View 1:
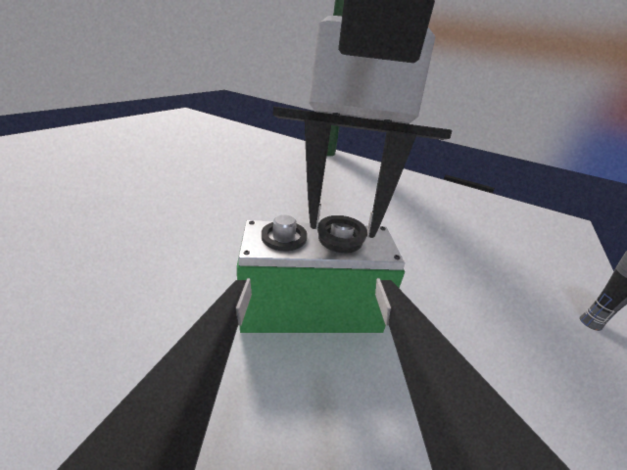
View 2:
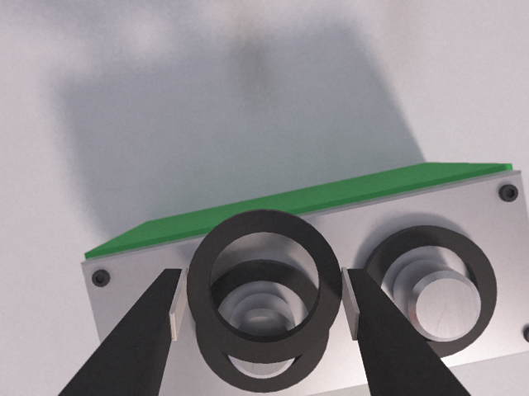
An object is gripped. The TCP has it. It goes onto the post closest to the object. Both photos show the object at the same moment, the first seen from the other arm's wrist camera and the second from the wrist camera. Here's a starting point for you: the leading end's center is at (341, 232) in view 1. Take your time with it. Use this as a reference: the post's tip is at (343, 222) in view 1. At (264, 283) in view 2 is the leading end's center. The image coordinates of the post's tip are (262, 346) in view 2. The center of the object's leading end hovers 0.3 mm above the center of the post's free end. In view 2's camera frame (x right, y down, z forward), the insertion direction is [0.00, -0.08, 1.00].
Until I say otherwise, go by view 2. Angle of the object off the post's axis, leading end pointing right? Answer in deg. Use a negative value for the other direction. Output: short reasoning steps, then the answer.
Leading end at (264, 283)
10 mm back along its center line: (264, 294)
If it were straight, that would be at (264, 294)
The difference has a component of 0.2 px right
At about 4.28 px/mm, that's 0.2 / 4.28 = 0.0 mm
Its tail end leans asin(0.0 / 10) = 0° that way
So: 0

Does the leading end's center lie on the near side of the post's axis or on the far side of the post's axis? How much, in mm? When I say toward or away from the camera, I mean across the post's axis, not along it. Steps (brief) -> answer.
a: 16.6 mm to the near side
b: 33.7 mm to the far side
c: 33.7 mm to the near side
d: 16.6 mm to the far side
View 2: leading end at (264, 283), post at (262, 346)
View 1: leading end at (341, 232), post at (343, 222)
Let g be the gap along the axis, d the offset away from view 2's camera, and s the offset to the right in view 2
s ≈ 0.3 mm
In view 2 it looks -15.3 mm out along the axis: 0.37 g + 0.93 d = -15.3
In view 1 it looks -8.2 mm out along the axis: 0.86 g + 0.51 d - 0.01 s = -8.2
Solving: g = 0.3 mm, d = -16.6 mm
So: a

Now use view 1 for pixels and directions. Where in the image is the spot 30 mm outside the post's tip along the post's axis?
(349, 189)

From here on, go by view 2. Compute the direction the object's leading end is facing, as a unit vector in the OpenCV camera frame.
[0.00, -0.07, 1.00]

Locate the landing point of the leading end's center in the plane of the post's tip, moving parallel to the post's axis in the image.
(264, 283)

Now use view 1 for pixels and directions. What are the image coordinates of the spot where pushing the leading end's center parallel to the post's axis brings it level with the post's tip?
(341, 233)
